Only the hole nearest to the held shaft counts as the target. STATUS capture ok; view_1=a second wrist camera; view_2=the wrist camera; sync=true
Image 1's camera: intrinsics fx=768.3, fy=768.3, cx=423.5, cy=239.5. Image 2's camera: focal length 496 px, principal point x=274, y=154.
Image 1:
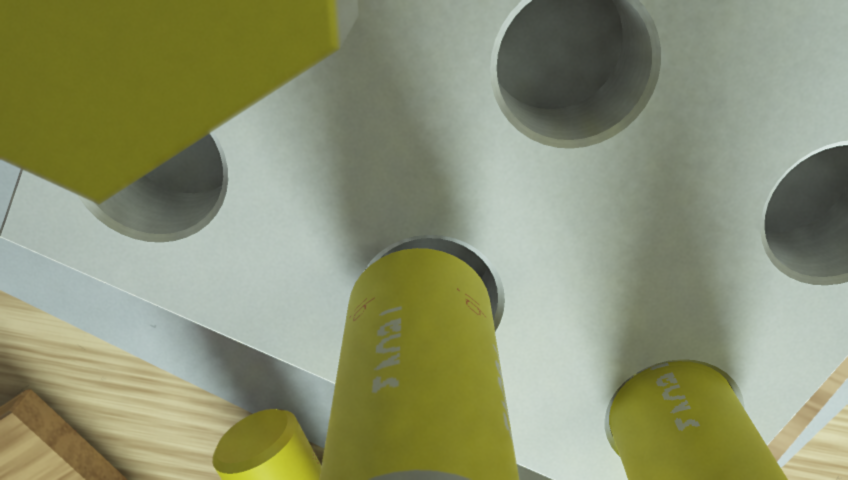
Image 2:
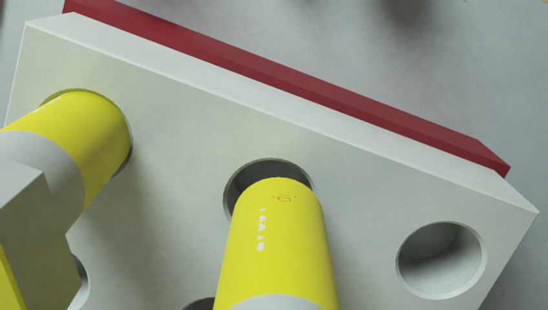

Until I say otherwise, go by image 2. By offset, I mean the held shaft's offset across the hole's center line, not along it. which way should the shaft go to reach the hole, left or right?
left
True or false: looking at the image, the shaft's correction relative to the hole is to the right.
False
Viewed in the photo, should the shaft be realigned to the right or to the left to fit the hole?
Left
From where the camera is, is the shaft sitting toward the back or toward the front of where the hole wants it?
back
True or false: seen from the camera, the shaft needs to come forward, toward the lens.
True
